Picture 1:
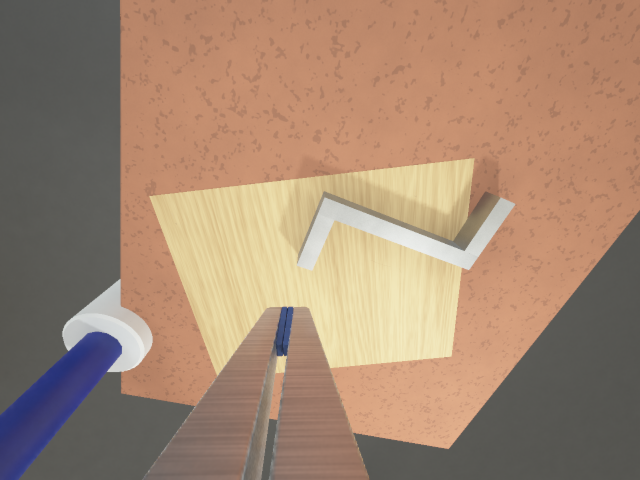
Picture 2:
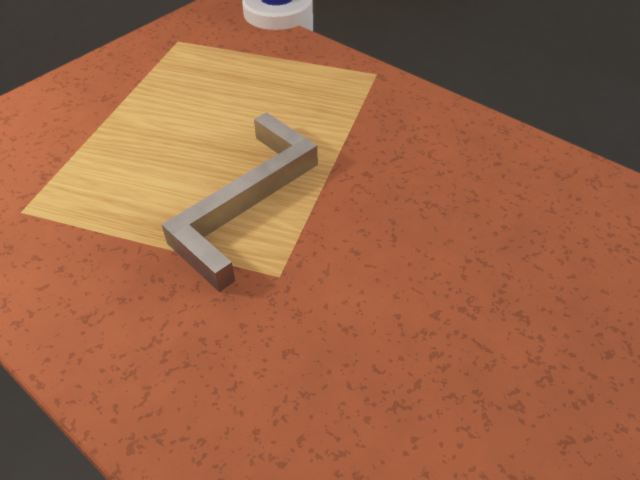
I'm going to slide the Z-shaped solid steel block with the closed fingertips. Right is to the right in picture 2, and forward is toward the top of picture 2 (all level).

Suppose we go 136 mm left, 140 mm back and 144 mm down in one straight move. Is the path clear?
Yes.
